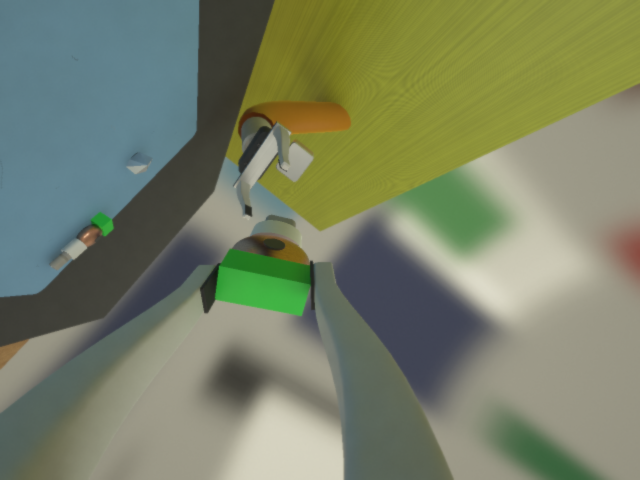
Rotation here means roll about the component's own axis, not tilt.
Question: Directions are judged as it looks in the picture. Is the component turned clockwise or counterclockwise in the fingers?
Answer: clockwise
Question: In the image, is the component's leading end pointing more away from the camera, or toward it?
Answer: away
